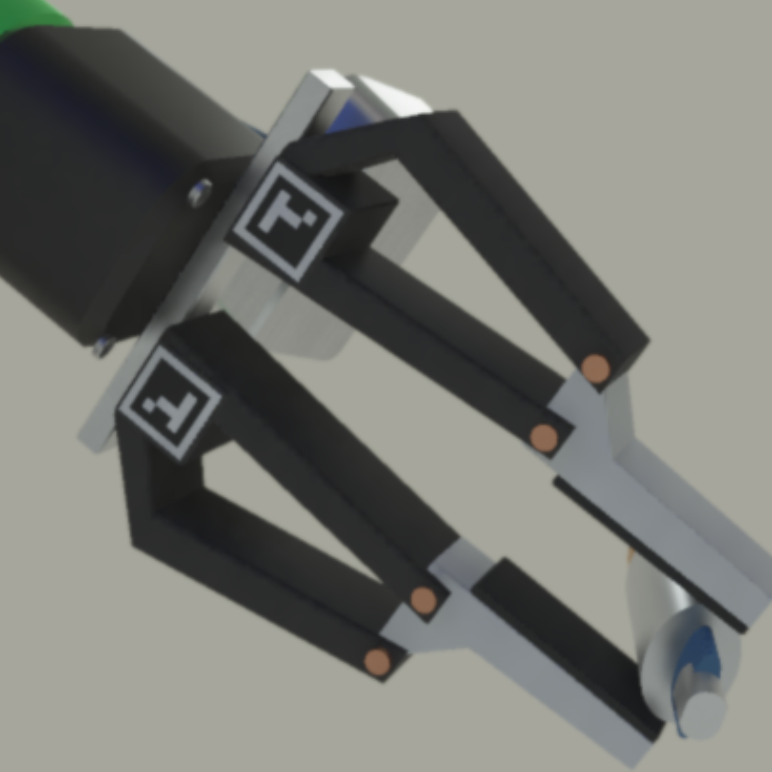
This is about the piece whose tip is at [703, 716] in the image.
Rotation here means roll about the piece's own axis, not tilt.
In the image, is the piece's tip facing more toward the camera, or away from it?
toward
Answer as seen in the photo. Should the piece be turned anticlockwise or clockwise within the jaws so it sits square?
clockwise
